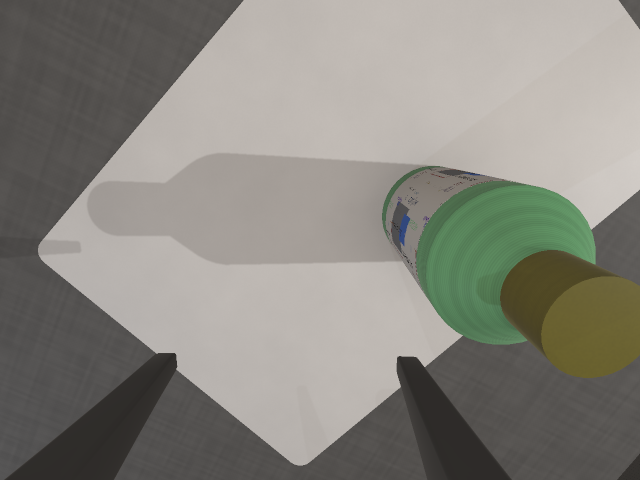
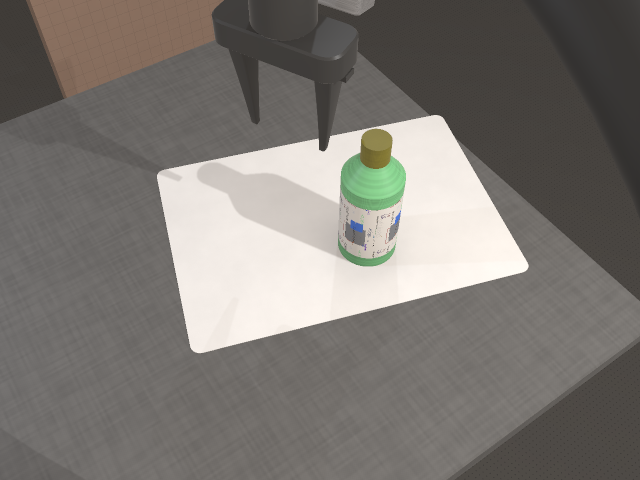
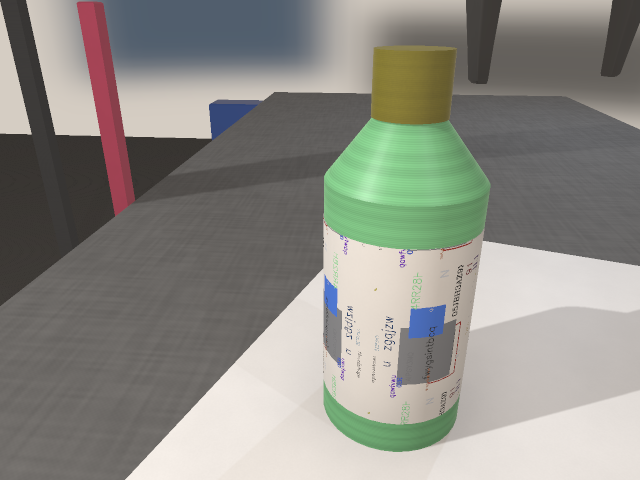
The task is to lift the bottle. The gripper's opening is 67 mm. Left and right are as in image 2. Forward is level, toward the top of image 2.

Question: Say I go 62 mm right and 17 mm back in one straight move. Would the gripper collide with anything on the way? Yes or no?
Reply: Yes
